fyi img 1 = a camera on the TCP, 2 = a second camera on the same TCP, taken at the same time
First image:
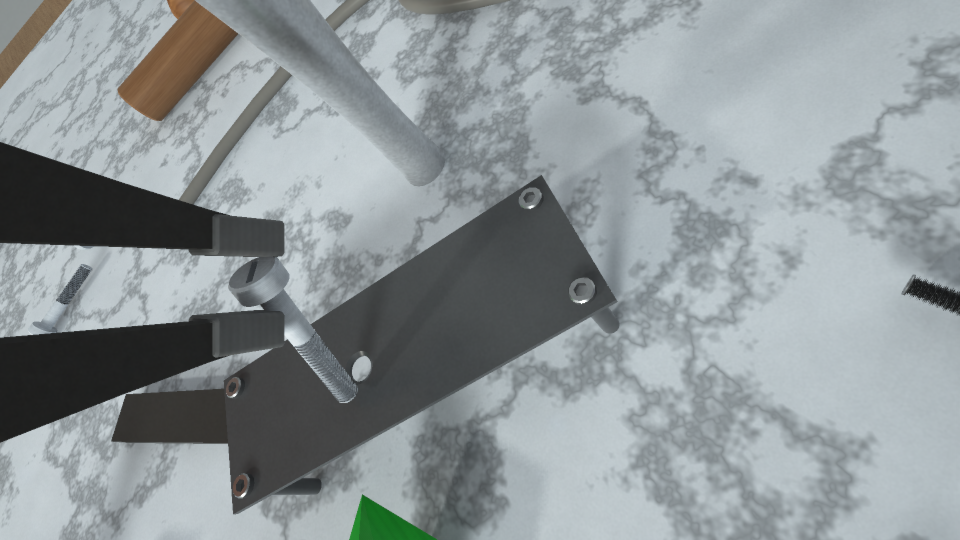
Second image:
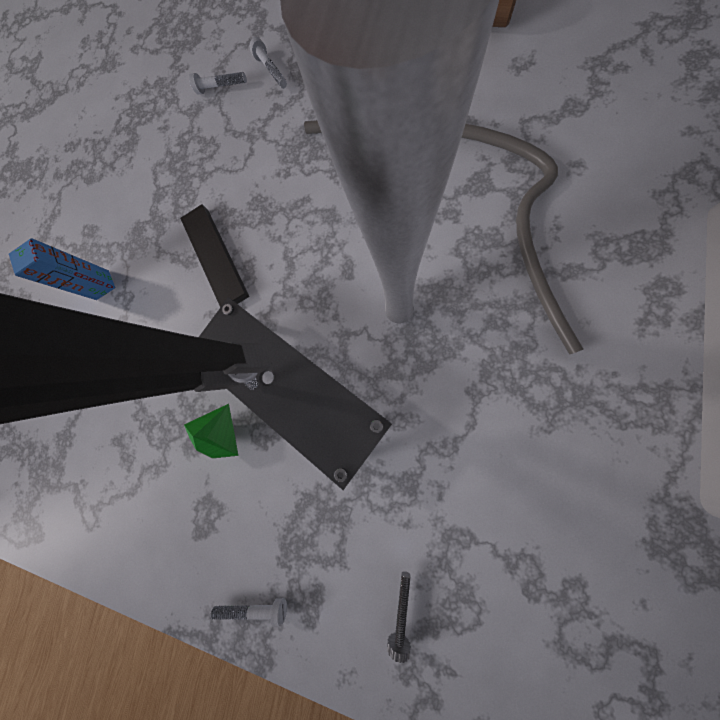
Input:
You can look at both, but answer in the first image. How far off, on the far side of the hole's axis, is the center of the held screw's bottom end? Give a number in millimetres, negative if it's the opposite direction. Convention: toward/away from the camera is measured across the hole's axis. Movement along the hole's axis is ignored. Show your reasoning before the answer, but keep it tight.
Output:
The first image: tip at [347, 394], hole at [358, 367]
The second image: tip at [252, 384], hole at [266, 377]
Let g be the gap along the axis, d the offset away from the first image's camera, and s the offset downward in the first image
s ≈ 7.2 mm
In the first image it looks 0.3 mm out along the axis: 0.67 g + 0.74 d - 0.03 s = 0.3
In the second image it looks 4.4 mm across the axis (down is positive): -0.94 d + 0.35 s = 4.4
Solving: g = 3.0 mm, d = -2.0 mm
Final answer: -2.0
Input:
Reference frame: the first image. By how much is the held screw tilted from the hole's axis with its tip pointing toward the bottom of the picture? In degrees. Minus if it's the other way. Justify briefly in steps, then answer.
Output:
Tip at [347, 394]
30 mm back along its center line: [285, 314]
If it were straight, that would be at [253, 371]
The difference has a component of 63.8 px toward the top of the picture
At about 4.78 px/mm, that's 63.8 / 4.78 = 13.3 mm
Its back end leans asin(13.3 / 30) = 26° that way, so its tip points toward the bottom of the picture
Final answer: 26
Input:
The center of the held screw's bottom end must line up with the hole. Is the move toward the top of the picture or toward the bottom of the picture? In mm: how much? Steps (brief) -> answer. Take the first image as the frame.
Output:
Tip at [347, 394], hole at [358, 367]
Gap along the axis ≈ 3.0 mm
Pushed straight in, it lands at [355, 395]
Its miss has a component of 28.0 px toward the bottom of the picture
Scale that way ≈ 3.89 px/mm
Offset = 28.0 / 3.89 = 7.2 mm
Final answer: up, 7.2 mm
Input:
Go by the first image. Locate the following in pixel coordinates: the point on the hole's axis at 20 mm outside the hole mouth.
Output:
[304, 350]
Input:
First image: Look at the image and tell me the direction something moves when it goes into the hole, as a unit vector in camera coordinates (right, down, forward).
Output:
[0.44, 0.37, 0.82]
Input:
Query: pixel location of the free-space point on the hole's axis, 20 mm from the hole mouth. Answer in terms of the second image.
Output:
[245, 375]
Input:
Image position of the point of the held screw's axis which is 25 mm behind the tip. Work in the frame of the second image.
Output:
[247, 375]
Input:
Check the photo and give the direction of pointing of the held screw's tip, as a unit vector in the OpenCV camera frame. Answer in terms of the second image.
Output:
[-0.28, 0.25, 0.93]
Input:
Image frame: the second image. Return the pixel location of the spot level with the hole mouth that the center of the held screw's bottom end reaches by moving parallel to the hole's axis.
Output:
[255, 384]
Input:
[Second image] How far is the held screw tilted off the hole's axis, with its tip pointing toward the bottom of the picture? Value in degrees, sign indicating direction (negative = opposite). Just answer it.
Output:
10
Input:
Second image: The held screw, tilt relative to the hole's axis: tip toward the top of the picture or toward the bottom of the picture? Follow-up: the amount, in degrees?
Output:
down, 10°
